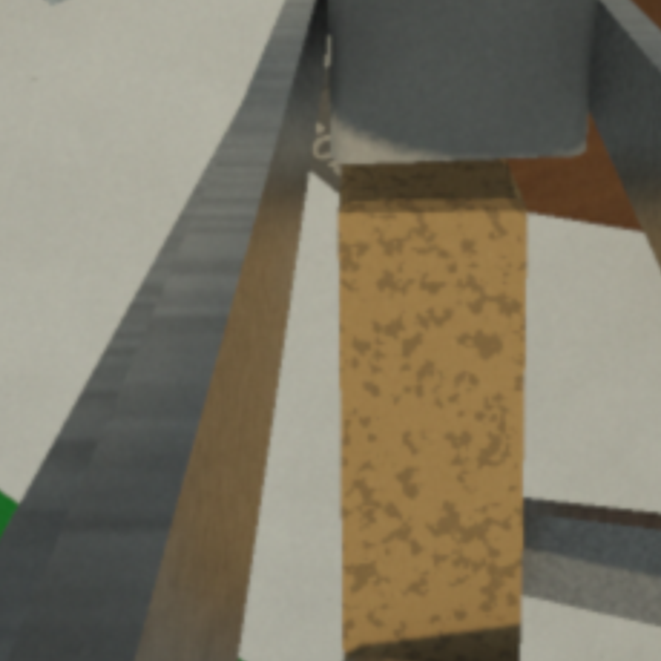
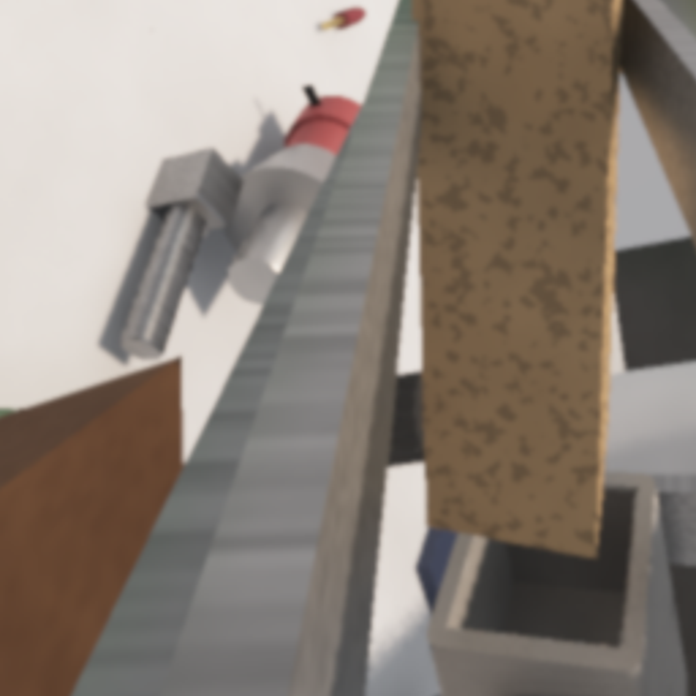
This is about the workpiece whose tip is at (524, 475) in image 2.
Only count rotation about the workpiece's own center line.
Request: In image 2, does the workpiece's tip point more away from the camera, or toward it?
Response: Away

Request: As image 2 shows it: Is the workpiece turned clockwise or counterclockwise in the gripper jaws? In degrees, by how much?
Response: Clockwise, 14°

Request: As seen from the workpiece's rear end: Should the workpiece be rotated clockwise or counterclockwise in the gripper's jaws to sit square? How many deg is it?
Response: Counterclockwise, 14°

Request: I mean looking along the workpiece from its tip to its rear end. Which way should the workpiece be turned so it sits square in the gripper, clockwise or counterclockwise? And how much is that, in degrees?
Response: Clockwise, 14°
